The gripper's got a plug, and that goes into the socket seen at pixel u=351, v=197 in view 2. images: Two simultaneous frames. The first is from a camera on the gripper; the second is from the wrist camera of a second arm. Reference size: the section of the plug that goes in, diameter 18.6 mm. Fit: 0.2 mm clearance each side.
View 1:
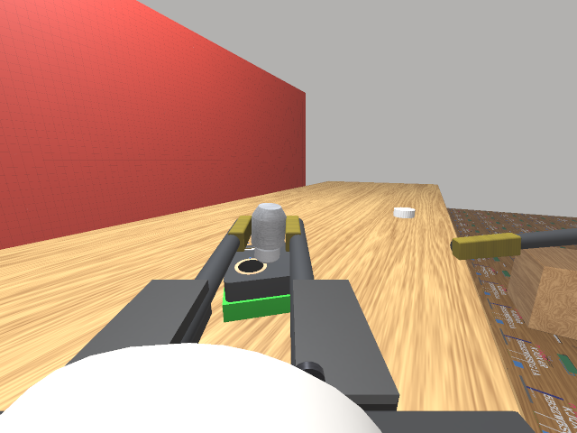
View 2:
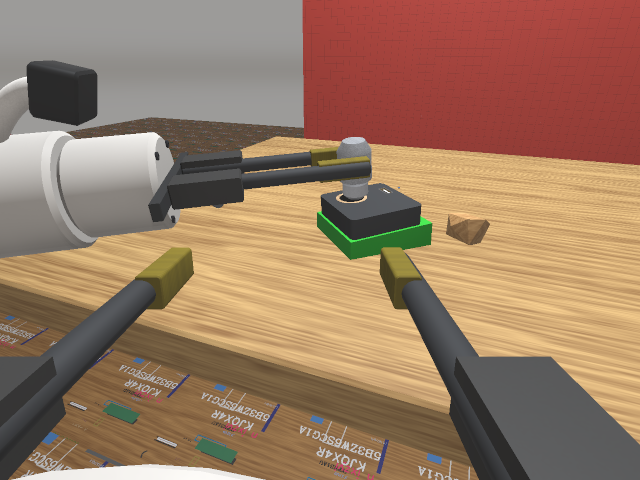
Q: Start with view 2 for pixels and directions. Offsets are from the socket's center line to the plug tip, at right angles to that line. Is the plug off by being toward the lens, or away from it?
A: Toward the lens, 11.7 mm.
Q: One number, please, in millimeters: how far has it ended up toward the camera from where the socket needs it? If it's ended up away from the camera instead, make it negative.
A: +11.7 mm
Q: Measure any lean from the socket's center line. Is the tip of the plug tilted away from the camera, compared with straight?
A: Yes
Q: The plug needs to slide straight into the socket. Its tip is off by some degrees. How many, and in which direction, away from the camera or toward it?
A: 5 degrees, away from the camera.
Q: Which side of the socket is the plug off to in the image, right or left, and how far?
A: Right, 3.1 mm
